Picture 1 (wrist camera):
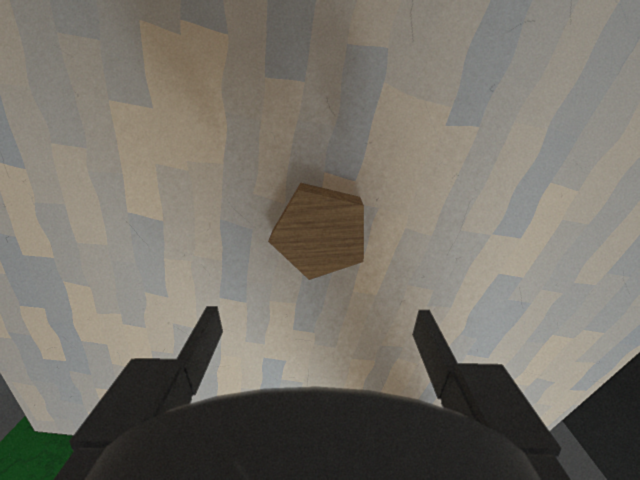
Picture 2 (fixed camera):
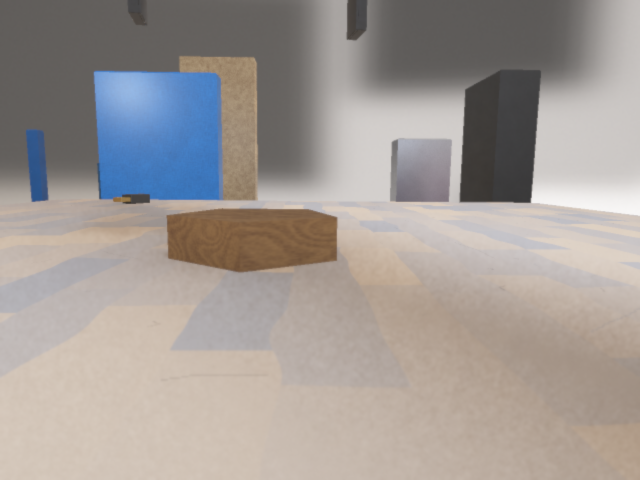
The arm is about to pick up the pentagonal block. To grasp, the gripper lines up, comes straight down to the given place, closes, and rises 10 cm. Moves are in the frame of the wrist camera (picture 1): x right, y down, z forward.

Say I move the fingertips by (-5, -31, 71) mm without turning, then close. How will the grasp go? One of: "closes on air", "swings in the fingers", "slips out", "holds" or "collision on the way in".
holds

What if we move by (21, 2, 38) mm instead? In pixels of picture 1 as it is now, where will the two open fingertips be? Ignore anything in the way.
(286, 300) and (427, 303)

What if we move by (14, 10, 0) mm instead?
(255, 343) and (449, 346)

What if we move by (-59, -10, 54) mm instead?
(157, 274) and (284, 277)
